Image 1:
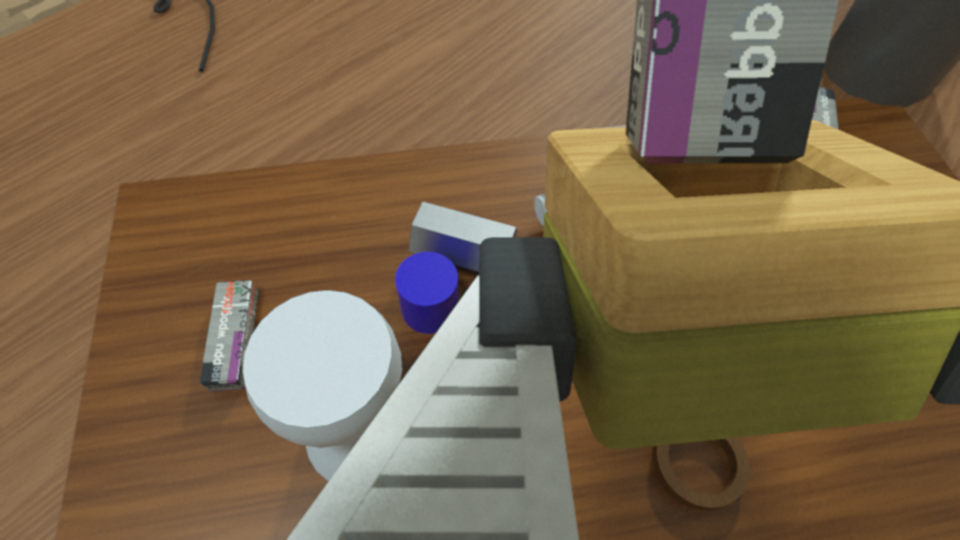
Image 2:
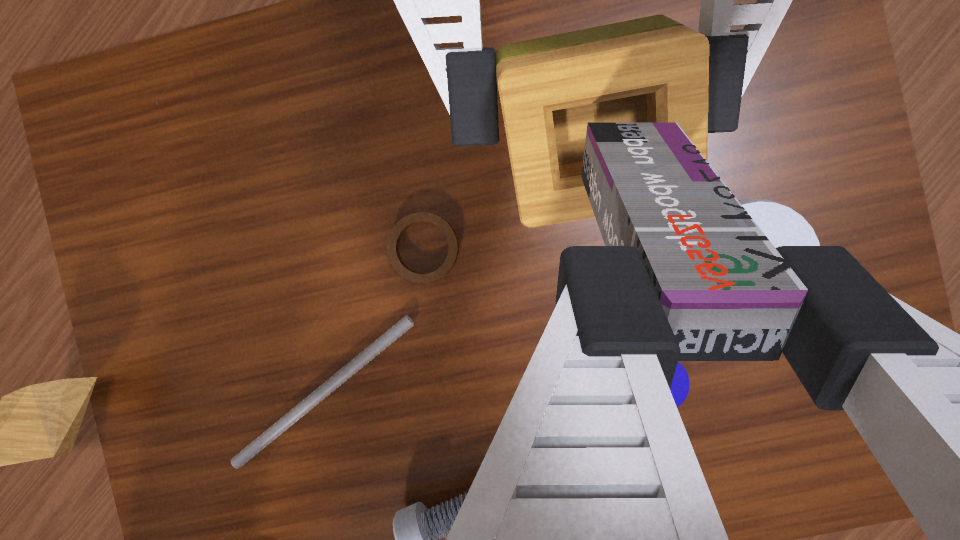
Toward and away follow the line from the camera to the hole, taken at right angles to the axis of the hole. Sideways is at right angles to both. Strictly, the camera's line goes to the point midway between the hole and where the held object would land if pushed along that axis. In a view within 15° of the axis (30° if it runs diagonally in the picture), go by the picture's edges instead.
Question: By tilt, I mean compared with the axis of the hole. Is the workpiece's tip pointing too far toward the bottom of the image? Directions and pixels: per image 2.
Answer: No
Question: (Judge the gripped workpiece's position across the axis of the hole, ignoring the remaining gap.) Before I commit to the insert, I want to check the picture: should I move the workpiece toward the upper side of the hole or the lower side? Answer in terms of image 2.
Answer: Move it toward the upper side in the picture.
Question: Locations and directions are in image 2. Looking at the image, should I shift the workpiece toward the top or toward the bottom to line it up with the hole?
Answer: Shift it toward the top of the image.
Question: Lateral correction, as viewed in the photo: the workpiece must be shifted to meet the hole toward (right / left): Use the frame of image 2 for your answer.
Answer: Left
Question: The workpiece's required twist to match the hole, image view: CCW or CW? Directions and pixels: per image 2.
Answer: CCW
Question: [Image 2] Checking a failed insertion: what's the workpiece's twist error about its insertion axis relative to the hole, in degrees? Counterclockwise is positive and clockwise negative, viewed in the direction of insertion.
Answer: -10.9°
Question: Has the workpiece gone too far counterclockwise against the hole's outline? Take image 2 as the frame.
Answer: No
